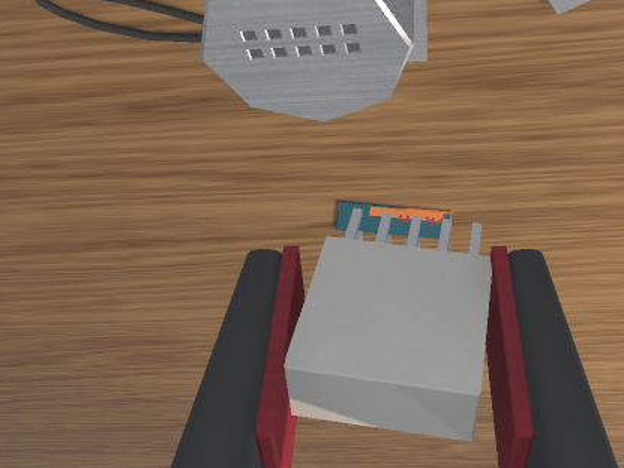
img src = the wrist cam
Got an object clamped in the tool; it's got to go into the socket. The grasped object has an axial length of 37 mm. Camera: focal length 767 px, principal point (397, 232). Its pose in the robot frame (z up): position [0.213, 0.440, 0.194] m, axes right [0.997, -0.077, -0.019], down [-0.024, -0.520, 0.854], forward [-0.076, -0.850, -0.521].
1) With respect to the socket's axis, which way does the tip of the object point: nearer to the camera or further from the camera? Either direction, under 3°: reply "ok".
Further

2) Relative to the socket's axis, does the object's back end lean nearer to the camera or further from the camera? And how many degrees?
Nearer, 16°

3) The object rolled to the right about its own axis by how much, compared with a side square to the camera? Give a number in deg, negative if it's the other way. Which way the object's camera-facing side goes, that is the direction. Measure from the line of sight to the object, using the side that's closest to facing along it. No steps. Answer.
-6

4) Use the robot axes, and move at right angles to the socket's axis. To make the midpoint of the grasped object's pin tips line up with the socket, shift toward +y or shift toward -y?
+y

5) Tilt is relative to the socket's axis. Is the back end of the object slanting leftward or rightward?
It slants leftward.

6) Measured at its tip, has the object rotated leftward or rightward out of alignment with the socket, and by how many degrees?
Rightward, 9°

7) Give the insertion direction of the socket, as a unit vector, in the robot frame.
[0.00, 0.00, -1.00]

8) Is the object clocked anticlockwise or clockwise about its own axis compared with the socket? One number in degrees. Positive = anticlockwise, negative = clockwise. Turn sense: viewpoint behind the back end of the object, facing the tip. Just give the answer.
-6

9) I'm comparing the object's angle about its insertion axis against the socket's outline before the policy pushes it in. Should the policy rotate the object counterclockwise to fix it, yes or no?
Yes.

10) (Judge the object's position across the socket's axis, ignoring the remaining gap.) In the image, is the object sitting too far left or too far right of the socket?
Right

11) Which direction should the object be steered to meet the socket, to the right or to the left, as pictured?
It should be steered to the left.

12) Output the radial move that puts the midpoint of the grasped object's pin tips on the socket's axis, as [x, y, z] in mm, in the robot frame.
[-23.6, 1.0, 0.0]

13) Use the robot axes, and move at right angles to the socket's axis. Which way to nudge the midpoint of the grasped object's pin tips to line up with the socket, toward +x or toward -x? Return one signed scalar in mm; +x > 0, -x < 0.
-23.6

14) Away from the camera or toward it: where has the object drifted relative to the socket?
Toward it

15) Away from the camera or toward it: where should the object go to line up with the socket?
Away from it

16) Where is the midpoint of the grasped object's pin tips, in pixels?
(416, 230)

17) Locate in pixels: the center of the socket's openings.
(301, 42)

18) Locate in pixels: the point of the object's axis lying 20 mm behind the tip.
(398, 316)

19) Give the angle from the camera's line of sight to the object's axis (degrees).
42°

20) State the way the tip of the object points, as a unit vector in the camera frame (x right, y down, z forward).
[0.15, -0.66, 0.74]

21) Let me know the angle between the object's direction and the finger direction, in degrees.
9°

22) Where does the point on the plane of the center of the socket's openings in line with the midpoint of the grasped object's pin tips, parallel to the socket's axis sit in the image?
(417, 41)

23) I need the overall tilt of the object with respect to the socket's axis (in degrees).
19°
